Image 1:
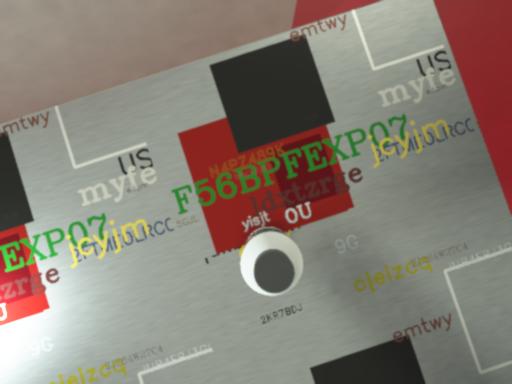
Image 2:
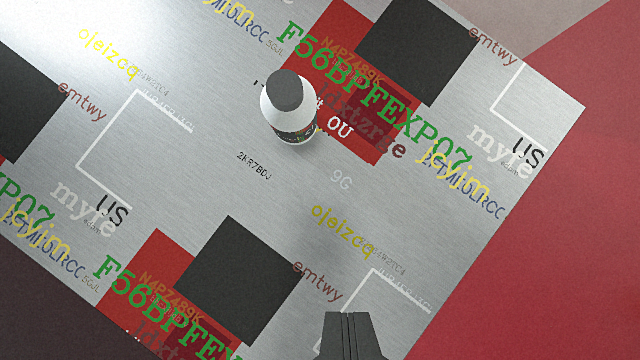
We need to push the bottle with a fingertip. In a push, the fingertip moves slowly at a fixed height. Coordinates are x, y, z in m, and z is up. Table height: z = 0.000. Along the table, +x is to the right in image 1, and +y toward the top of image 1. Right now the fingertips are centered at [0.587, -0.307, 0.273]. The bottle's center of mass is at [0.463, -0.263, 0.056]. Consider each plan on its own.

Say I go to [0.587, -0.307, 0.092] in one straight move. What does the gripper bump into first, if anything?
Nothing

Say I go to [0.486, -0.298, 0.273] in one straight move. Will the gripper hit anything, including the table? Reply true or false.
false

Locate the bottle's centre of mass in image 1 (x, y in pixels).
[270, 257]

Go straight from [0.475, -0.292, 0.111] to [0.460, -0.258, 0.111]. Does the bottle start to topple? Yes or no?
Yes

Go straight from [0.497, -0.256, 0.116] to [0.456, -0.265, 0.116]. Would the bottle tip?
Yes
